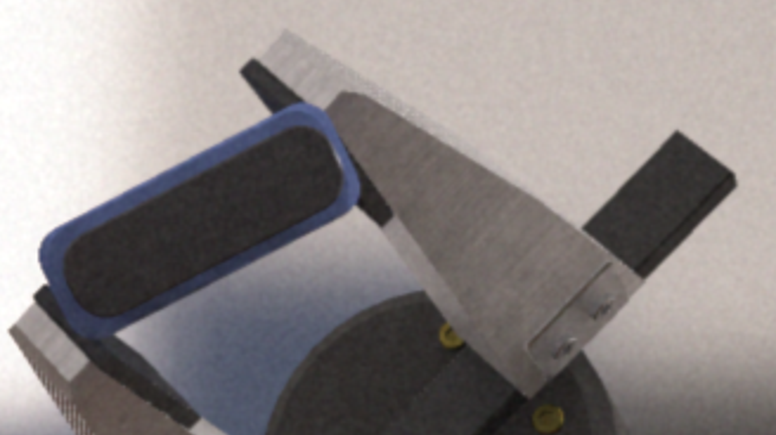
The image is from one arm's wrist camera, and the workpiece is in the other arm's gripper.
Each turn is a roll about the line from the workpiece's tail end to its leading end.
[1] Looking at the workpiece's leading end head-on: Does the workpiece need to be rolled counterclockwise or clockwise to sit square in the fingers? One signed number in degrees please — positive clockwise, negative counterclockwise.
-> -20
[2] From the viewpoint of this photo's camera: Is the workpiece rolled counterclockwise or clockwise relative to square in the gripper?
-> Clockwise
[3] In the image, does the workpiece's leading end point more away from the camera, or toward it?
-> Toward
